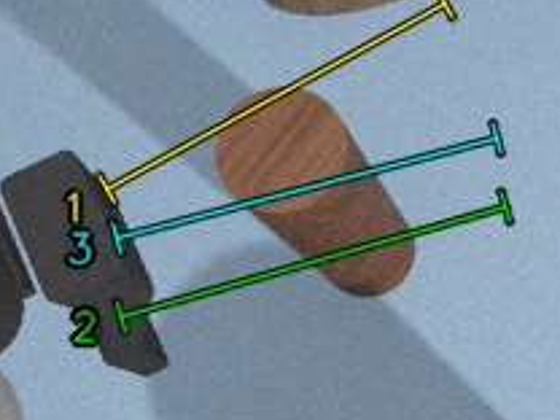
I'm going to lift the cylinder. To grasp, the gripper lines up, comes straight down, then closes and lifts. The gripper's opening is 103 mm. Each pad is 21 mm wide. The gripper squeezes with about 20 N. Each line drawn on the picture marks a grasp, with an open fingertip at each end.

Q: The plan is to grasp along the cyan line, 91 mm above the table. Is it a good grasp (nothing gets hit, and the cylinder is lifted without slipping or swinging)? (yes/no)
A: yes
